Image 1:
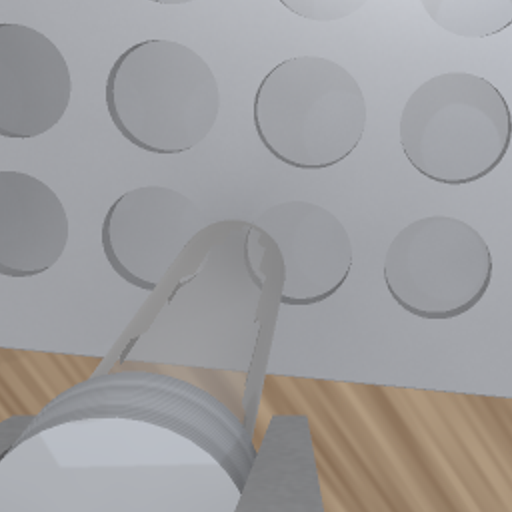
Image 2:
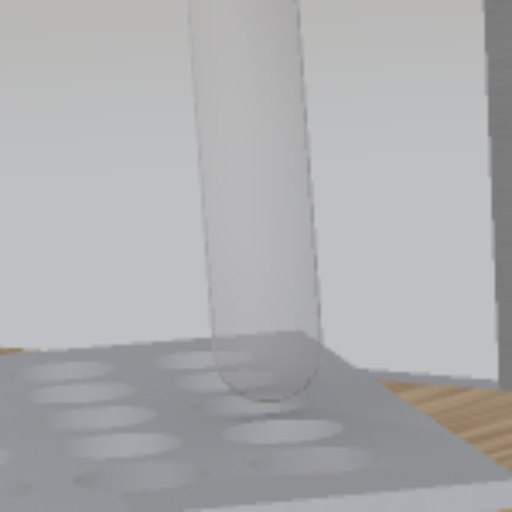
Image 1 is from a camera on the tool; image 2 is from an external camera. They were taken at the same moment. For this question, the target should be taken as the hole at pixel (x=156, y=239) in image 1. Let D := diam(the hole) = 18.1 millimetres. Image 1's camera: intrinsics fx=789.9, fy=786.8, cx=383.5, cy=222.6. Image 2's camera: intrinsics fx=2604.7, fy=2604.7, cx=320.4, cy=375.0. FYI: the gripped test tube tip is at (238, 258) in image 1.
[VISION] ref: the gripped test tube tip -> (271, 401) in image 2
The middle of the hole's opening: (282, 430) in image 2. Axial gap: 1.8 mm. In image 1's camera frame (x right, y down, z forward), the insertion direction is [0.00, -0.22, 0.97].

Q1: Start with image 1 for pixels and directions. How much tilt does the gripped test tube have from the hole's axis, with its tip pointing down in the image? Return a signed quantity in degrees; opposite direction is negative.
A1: 0
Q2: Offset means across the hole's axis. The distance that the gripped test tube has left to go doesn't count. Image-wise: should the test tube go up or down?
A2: Up
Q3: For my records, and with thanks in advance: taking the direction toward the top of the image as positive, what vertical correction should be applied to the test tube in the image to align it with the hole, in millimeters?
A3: +2.8 mm
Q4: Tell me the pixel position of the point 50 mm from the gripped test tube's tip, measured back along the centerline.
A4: (181, 387)
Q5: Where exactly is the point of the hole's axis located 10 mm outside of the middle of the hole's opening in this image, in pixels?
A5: (138, 255)
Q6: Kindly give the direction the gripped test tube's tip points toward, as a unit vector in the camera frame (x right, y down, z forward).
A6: [-0.06, -0.23, 0.97]
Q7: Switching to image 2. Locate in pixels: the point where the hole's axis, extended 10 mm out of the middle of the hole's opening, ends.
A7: (278, 362)
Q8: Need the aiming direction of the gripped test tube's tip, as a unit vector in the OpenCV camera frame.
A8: [0.07, 0.99, 0.11]
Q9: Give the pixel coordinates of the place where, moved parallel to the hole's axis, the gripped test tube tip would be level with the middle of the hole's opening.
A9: (272, 413)
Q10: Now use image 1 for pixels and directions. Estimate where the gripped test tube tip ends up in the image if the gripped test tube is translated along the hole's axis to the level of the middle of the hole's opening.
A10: (240, 255)
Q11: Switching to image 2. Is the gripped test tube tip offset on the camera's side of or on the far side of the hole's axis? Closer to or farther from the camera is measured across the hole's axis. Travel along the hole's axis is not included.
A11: far side
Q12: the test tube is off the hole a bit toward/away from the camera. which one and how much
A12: away, 14.1 mm
